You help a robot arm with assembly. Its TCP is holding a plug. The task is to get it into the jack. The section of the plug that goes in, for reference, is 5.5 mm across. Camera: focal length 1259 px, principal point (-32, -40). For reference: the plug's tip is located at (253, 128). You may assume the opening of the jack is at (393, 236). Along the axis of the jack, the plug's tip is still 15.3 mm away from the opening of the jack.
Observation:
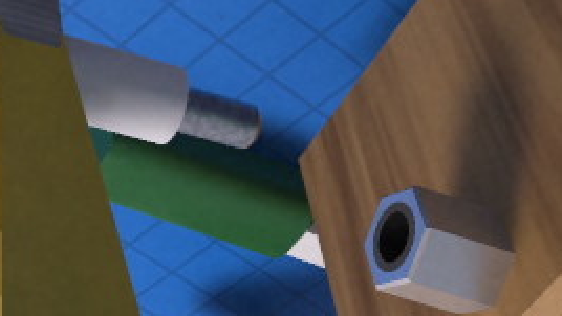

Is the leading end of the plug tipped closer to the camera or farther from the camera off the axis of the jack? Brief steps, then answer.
If it were straight, the plug would be seen about 65° from end-on
It's seen about 63° from end-on
Its back end leans 65 - 63 = 2° closer to the camera, so its leading end points farther from the camera
Answer: Farther

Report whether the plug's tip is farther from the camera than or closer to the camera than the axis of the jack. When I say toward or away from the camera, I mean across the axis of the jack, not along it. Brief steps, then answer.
Leading end at (253, 128), jack at (393, 236)
Gap along the axis ≈ 15.3 mm
Pushed straight in, it lands at (366, 163)
Its miss has a component of 45.6 px farther from the camera
Scale that way ≈ 4.62 px/mm
Offset = 45.6 / 4.62 = 9.9 mm
Answer: Farther

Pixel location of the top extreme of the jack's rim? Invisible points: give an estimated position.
(400, 211)

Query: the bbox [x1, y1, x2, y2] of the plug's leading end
[245, 112, 261, 143]

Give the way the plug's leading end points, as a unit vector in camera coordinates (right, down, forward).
[0.94, 0.27, 0.21]

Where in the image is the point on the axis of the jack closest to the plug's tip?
(272, 200)
